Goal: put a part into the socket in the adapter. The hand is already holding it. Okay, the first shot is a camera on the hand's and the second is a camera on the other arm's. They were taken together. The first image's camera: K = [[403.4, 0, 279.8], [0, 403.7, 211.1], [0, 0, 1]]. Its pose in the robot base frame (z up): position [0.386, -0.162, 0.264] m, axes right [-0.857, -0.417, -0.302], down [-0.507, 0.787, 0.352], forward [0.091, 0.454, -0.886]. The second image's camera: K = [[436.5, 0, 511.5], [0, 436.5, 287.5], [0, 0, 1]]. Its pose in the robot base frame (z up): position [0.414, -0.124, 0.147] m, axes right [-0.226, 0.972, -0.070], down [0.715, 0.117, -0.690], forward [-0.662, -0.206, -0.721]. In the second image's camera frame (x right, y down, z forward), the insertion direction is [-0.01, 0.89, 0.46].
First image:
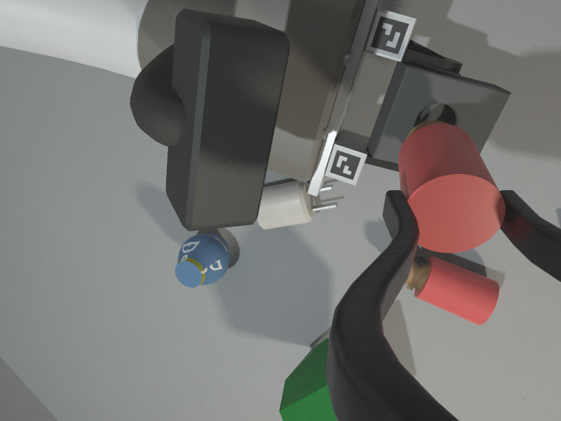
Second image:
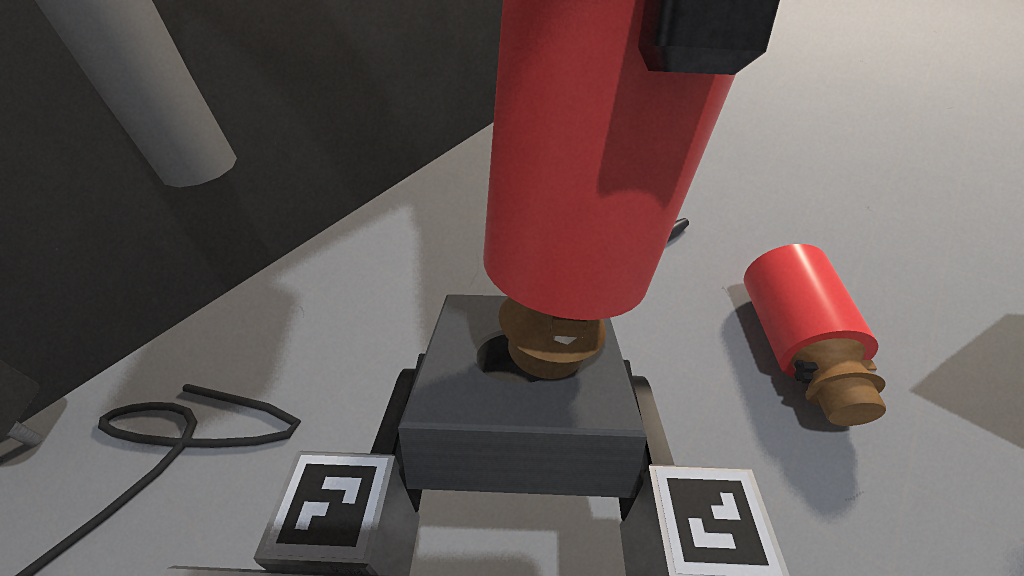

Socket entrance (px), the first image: (436, 123)
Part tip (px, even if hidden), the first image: (429, 136)
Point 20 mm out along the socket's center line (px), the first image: (452, 139)
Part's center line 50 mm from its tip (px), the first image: (446, 194)
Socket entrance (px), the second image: (518, 353)
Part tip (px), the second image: (545, 351)
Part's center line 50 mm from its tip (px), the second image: (604, 95)
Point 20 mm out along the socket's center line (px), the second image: (520, 267)
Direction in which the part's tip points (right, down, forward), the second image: [-0.12, 0.79, 0.60]
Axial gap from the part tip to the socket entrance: 1.7 mm
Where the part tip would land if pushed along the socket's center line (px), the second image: (544, 357)
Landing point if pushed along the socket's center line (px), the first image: (428, 134)
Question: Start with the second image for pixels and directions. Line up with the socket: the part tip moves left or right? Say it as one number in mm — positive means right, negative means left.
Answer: -5.5
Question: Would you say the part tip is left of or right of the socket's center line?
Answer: Right
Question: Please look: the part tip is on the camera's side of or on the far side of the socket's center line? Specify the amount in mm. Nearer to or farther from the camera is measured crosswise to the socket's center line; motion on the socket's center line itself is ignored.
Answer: Camera's side, 1.1 mm
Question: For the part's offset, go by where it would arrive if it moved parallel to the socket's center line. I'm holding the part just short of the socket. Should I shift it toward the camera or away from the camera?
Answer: I should shift it away from the camera.
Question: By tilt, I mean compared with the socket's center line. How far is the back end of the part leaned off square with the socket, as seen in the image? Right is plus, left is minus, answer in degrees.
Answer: 7°
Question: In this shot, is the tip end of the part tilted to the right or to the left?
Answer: It's tilted to the left.
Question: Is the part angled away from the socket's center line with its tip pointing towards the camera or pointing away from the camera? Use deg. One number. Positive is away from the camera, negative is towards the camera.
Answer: +9
